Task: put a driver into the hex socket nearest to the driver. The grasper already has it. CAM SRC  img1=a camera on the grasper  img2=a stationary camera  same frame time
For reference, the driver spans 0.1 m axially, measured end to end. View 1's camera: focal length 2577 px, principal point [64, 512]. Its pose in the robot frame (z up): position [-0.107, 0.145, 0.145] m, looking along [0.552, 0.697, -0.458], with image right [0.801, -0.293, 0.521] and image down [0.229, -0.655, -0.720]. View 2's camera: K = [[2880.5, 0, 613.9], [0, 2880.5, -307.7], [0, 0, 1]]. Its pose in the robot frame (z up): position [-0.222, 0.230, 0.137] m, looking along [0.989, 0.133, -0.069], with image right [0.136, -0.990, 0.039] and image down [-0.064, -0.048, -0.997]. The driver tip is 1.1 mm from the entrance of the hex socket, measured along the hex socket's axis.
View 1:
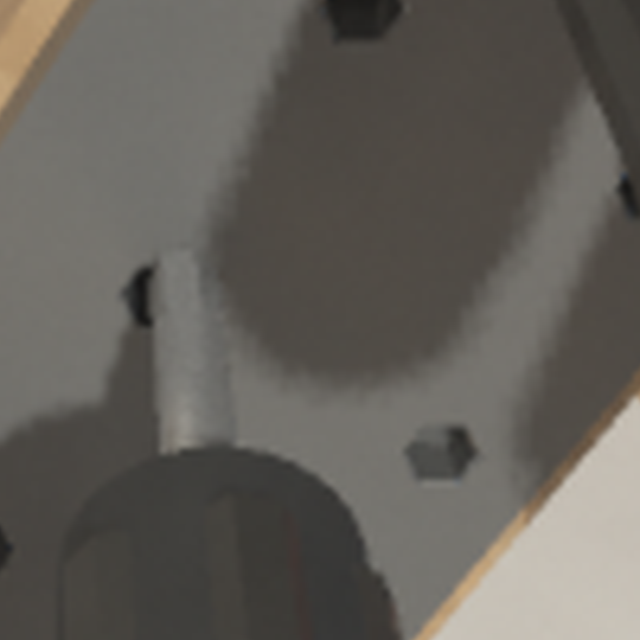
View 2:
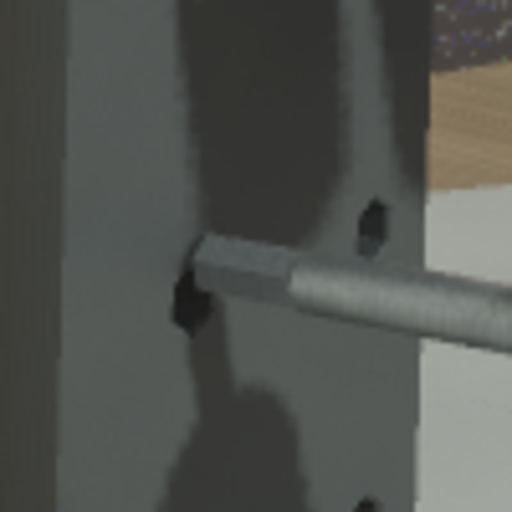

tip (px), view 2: [207, 261]
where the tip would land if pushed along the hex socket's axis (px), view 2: [196, 259]
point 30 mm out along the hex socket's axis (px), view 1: [167, 501]
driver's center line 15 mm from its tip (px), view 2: [360, 291]
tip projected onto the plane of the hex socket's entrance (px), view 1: [183, 267]
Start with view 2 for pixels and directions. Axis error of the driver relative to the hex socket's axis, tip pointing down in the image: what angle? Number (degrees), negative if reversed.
0
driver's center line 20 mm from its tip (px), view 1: [195, 405]
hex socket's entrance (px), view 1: [158, 298]
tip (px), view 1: [183, 274]
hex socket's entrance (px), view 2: [194, 298]
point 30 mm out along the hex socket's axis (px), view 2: [504, 362]
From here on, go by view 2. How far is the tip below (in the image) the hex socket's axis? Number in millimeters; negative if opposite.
-3.1
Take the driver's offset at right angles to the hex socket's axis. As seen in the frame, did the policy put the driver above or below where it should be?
Above
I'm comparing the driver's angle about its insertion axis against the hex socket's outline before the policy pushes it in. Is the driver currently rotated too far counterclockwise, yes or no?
Yes.
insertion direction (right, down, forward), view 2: [-0.88, -0.07, 0.48]
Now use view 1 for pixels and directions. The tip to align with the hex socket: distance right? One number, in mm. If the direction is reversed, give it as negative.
-2.0
